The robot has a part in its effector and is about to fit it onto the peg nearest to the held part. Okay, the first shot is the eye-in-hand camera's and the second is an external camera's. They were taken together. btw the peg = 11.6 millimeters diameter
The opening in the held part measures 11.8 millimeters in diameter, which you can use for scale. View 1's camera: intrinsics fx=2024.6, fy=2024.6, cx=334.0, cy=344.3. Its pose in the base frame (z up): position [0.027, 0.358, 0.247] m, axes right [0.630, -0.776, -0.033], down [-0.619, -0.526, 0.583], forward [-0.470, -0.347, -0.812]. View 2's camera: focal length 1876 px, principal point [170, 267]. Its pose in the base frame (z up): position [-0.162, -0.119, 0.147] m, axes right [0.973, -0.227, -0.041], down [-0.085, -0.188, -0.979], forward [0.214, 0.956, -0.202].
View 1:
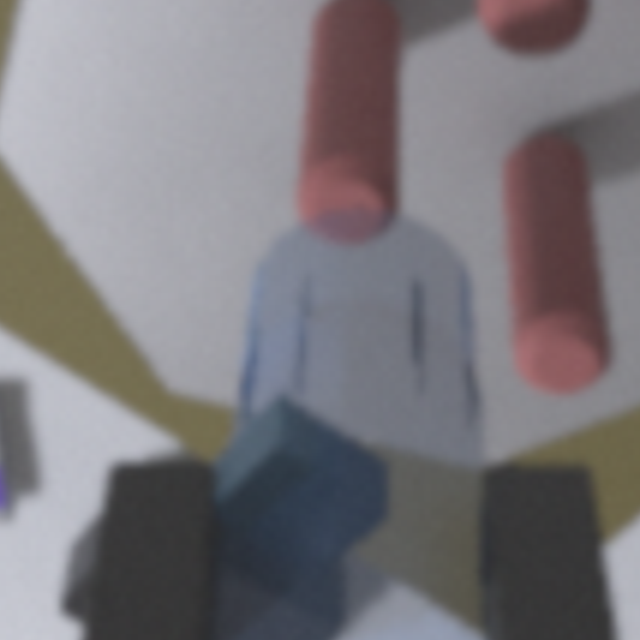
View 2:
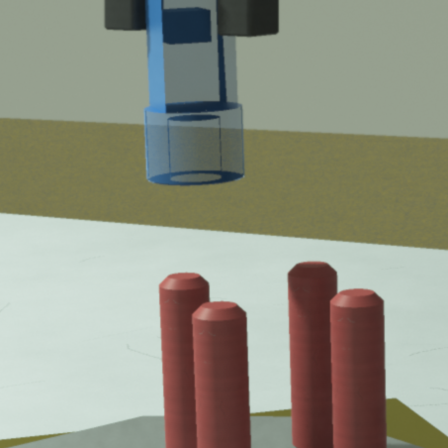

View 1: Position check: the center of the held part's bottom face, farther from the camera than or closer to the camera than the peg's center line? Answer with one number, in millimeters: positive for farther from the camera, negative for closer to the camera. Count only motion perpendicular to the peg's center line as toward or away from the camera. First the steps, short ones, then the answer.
View 1: leading end at [362, 300], peg at [347, 210]
View 2: leading end at [195, 177], peg at [183, 275]
Let g be the gap along the axis, d the offset away from view 1's camera, and s the offset to the right in view 1
s ≈ 1.9 mm
In view 1 it looks 8.8 mm out along the axis: 0.53 g + 0.85 d - 0.01 s = 8.8
In view 2 it looks 21.9 mm out along the axis: 0.98 g - 0.16 d - 0.13 s = 21.9
Solving: g = 22.0 mm, d = -3.4 mm
=> -3.4
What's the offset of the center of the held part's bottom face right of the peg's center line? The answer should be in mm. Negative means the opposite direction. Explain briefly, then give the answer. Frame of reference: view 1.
Leading end at [362, 300], peg at [347, 210]
Gap along the axis ≈ 22.1 mm
Pushed straight on, it lands at [366, 184]
Its miss has a component of 17.8 px right
Scale that way ≈ 9.19 px/mm
Offset = 17.8 / 9.19 = 1.9 mm
=> 1.9
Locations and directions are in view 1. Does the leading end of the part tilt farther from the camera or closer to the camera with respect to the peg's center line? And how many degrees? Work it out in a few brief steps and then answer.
Leading end at [362, 300]
30 mm back along its center line: [354, 494]
If it were straight, that would be at [354, 494]
The difference has a component of 0.0 px closer to the camera
At about 8.79 px/mm, that's 0.0 / 8.79 = 0.0 mm
Its tail end leans asin(0.0 / 30) = 0° that way
=> 0 degrees
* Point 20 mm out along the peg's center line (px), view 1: [342, 315]
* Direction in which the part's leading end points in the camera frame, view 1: [0.03, -0.58, 0.81]
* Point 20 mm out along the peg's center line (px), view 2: [180, 188]
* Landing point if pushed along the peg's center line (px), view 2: [199, 273]
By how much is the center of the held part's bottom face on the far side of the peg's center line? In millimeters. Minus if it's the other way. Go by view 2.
1.4
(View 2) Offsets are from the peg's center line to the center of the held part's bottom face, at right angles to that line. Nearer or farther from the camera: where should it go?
nearer
